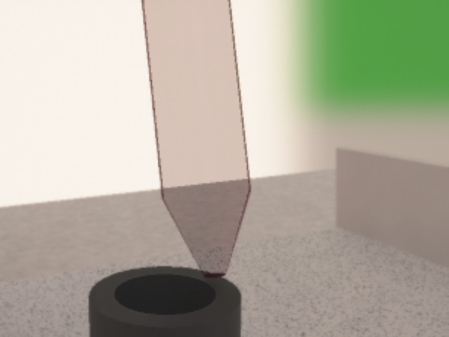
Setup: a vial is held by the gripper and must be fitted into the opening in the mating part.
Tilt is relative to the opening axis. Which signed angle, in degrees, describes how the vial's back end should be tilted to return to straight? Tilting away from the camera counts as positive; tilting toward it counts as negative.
-8°
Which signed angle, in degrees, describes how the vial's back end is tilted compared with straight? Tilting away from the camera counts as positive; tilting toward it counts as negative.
+8°
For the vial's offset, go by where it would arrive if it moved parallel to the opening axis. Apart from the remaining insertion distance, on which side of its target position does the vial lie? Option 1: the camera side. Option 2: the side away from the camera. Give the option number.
2
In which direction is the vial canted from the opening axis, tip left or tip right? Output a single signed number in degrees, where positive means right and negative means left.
6
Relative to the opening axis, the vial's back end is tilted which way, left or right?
left
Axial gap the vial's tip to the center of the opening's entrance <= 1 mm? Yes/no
yes
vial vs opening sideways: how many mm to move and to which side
8.0 mm, left
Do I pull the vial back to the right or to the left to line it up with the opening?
left
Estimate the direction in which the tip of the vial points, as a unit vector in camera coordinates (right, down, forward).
[0.10, 0.99, -0.04]
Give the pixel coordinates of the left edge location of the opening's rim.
(114, 291)
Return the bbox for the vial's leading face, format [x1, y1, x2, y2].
[203, 272, 226, 277]
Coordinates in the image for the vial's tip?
(214, 275)
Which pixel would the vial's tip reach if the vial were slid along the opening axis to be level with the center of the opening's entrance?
(214, 280)
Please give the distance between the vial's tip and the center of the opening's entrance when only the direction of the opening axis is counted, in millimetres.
1.0
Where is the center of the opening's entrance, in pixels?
(164, 292)
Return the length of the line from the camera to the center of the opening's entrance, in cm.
9.1 cm
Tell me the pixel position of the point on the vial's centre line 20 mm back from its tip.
(202, 154)
